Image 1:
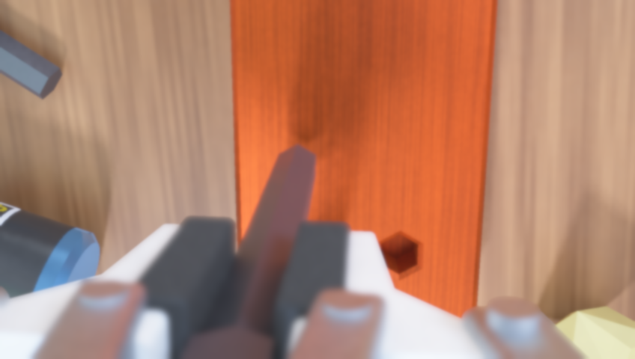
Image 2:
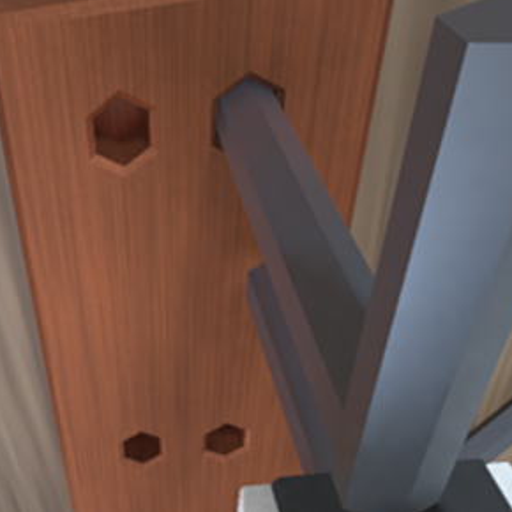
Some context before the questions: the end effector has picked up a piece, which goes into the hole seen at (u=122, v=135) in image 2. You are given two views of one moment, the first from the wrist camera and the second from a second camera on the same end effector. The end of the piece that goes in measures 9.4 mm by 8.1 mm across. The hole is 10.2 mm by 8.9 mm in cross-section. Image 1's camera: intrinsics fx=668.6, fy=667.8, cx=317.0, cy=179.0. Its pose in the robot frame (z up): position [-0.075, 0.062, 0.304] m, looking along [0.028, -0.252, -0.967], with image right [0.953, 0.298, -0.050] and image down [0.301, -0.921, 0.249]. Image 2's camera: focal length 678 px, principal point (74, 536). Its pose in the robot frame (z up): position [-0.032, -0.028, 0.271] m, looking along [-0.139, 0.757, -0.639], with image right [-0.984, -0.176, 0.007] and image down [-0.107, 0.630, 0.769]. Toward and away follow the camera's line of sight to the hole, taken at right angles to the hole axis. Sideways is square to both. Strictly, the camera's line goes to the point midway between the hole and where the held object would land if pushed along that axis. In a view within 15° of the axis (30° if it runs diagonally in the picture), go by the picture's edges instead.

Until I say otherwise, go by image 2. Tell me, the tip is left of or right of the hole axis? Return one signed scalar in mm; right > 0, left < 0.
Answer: 16
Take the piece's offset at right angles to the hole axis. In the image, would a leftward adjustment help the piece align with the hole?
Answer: Yes
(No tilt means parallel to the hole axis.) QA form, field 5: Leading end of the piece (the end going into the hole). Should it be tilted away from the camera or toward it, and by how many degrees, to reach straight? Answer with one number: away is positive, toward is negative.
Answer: -2°
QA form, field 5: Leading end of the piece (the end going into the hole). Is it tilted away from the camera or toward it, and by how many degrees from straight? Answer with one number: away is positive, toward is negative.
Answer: 2°
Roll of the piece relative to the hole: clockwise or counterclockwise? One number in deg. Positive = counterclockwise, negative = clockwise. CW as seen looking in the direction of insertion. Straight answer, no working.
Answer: -1
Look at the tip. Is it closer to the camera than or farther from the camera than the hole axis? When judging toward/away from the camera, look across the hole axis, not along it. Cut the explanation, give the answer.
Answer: farther
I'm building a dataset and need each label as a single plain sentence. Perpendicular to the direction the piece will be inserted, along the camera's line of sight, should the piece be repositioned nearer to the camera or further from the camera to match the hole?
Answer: It should be repositioned nearer to the camera.
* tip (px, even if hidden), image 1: (297, 164)
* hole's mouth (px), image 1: (399, 255)
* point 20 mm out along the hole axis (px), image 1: (406, 290)
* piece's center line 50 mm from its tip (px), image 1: (270, 253)
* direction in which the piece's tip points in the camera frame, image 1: [0.05, -0.28, 0.96]
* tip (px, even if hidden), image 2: (269, 280)
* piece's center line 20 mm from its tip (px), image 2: (294, 345)
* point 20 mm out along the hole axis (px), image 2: (130, 192)
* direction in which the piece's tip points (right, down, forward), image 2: [0.00, -0.75, 0.67]
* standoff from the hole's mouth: 7 mm
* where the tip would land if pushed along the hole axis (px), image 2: (261, 259)
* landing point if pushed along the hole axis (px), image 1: (299, 157)
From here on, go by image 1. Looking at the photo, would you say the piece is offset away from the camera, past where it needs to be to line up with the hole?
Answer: No
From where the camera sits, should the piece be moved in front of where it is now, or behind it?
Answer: behind
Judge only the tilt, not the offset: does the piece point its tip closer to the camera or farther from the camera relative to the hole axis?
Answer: closer
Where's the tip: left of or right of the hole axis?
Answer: left
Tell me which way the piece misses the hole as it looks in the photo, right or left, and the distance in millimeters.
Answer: Left, 23 millimeters
